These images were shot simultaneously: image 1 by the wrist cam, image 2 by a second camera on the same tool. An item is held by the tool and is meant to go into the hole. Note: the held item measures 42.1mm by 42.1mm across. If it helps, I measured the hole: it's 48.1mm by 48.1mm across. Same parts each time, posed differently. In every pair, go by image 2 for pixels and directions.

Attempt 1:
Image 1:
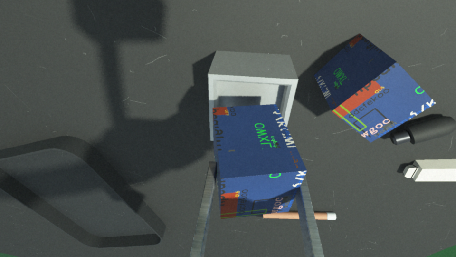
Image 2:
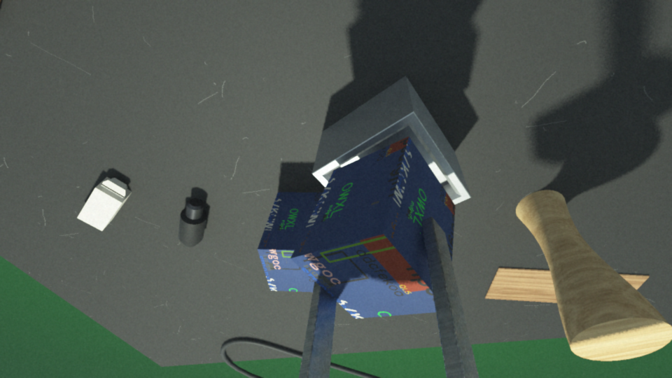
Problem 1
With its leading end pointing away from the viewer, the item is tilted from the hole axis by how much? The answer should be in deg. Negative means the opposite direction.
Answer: -2
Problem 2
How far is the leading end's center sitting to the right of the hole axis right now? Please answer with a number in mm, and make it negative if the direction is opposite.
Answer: 0.4
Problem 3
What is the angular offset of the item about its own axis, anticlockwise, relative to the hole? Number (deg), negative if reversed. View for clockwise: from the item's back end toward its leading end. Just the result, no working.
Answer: 0
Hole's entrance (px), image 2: (391, 185)
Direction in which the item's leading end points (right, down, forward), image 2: [0.30, -0.65, 0.70]
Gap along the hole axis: 10.4 mm

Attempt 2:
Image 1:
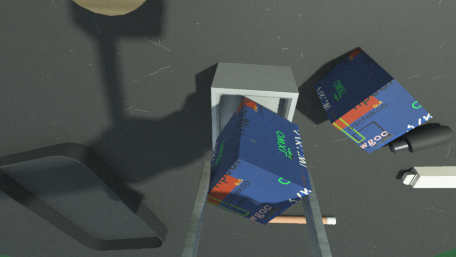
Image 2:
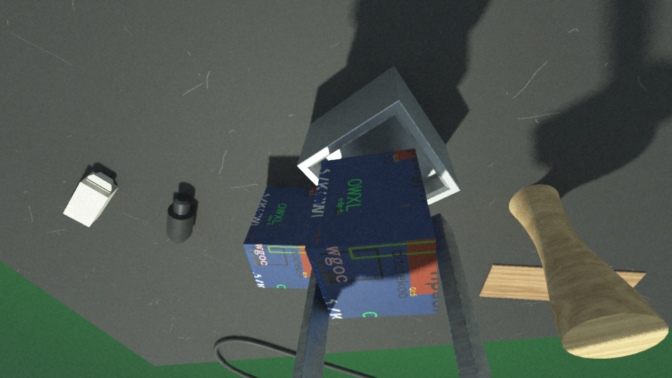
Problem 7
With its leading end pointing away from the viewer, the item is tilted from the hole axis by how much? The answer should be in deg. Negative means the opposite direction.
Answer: 1
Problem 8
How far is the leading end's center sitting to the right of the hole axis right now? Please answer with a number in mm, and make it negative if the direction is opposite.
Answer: -2.7
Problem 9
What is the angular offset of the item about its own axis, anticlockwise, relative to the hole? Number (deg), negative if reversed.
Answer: -26
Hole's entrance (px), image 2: (378, 178)
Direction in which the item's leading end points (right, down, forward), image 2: [0.07, -0.61, 0.79]
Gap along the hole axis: 7.8 mm

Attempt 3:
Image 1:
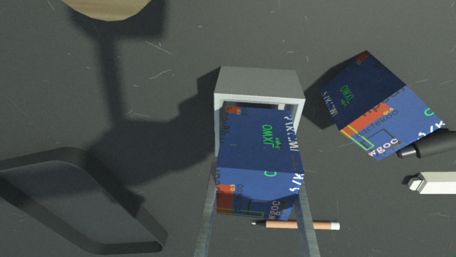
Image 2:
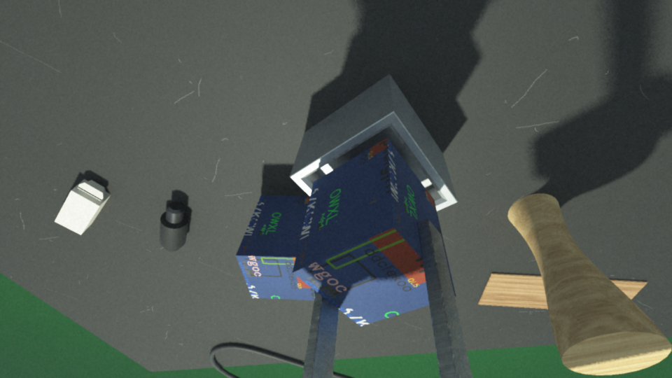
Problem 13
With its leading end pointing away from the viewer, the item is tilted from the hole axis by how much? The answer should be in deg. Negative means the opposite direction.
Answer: 0
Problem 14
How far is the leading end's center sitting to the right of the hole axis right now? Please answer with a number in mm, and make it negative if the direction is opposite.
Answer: 0.0
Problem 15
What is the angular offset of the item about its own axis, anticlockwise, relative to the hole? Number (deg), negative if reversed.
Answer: 0
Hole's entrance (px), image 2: (374, 189)
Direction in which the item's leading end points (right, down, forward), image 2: [0.09, -0.63, 0.78]
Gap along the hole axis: 0.7 mm

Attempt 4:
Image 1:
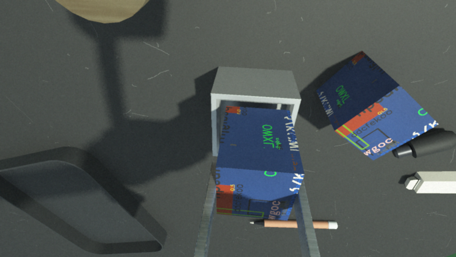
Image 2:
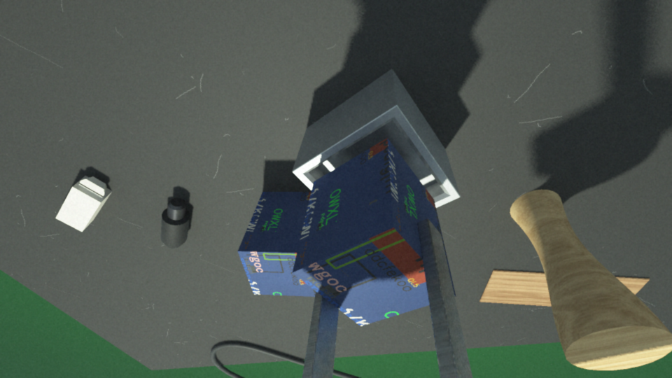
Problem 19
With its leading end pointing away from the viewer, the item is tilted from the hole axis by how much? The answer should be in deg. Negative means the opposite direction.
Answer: 0
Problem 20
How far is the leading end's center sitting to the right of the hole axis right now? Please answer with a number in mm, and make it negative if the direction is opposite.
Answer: -1.3
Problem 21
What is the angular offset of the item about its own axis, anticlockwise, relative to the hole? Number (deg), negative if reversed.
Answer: 0
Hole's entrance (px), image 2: (376, 184)
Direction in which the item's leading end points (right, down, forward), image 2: [0.09, -0.63, 0.78]
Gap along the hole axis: 2.0 mm

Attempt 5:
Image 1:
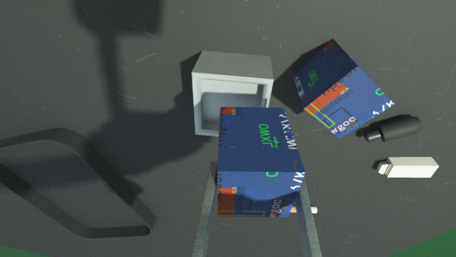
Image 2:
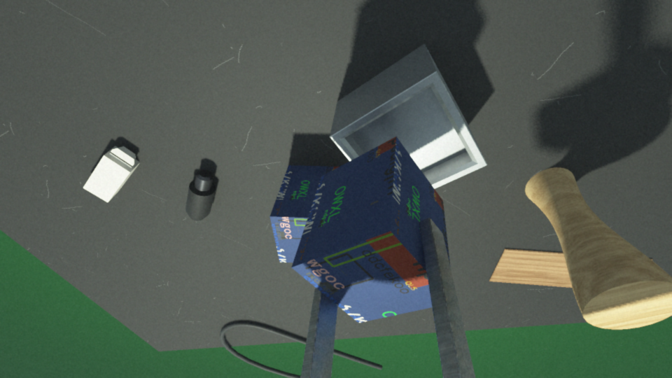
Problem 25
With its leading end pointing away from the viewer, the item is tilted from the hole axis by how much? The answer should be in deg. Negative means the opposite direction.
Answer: -1
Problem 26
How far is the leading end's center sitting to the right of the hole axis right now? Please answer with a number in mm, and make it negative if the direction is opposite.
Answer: -15.0
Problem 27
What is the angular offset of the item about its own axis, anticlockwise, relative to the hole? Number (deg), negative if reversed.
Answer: 2
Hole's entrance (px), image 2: (409, 151)
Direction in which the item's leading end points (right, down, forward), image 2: [0.17, -0.65, 0.74]
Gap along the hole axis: 21.7 mm

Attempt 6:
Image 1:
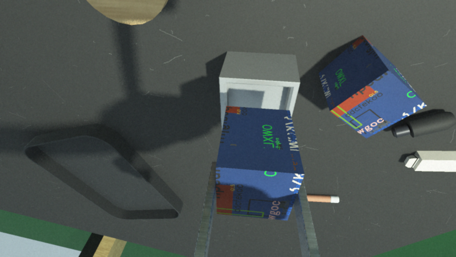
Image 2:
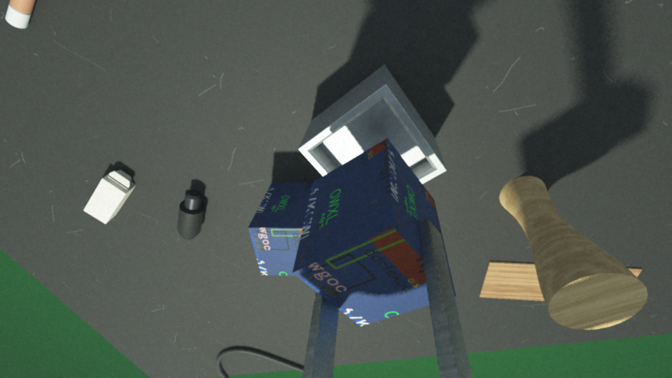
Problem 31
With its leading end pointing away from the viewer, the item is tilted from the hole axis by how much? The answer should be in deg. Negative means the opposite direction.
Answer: -6
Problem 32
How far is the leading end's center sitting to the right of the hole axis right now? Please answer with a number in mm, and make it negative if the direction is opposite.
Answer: 1.5
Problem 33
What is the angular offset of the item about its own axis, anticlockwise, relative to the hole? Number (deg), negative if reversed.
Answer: -1
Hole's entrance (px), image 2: (371, 159)
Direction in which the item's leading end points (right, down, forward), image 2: [0.09, -0.63, 0.78]
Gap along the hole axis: 27.3 mm
